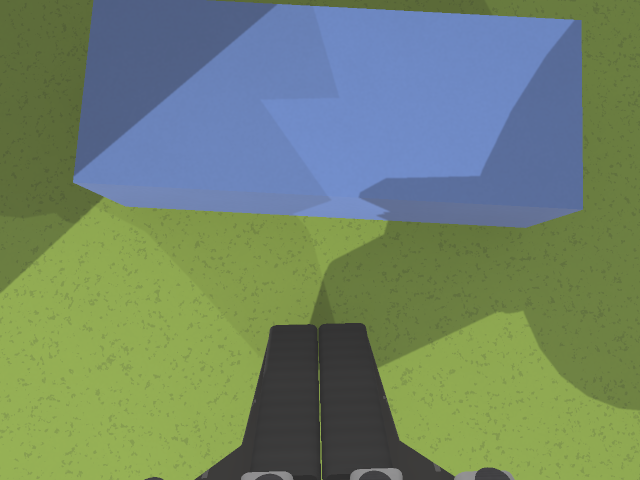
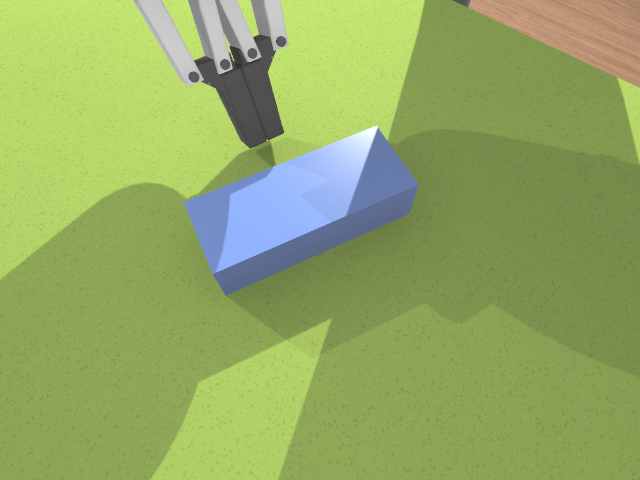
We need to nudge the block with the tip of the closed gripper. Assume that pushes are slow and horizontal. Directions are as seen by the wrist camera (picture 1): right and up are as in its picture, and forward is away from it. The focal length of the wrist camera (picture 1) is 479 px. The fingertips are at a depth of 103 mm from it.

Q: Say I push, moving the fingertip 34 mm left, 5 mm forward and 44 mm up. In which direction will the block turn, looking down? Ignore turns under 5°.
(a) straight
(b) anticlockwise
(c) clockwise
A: c
